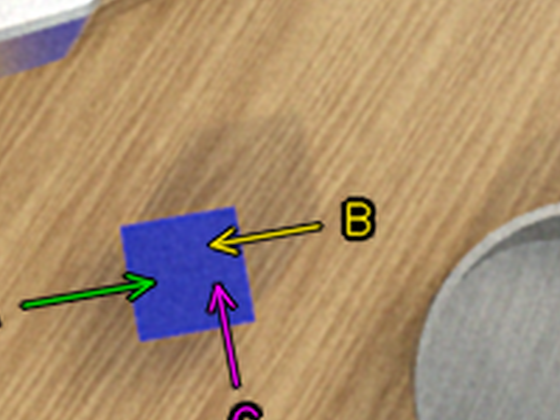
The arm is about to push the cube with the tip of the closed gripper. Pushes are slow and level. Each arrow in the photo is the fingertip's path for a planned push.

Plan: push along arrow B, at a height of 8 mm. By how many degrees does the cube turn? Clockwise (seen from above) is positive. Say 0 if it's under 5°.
-14
